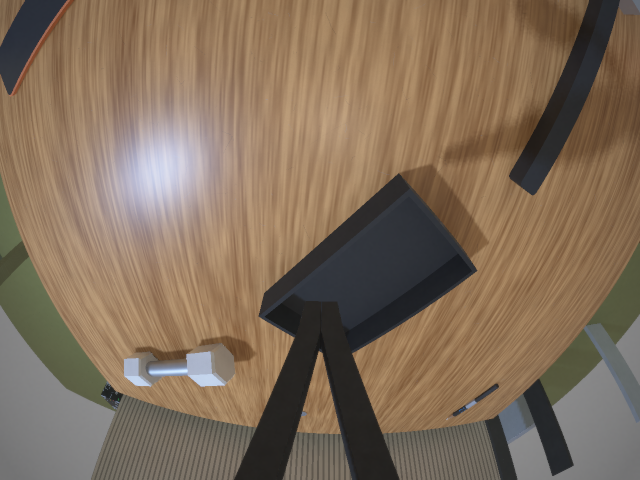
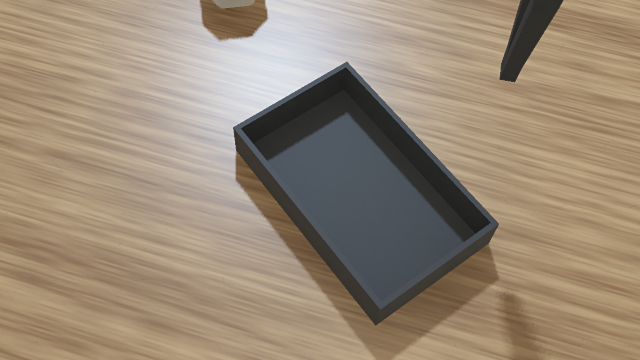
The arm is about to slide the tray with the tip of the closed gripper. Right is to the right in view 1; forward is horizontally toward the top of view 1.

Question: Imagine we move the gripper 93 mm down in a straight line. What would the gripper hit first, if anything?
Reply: Nothing
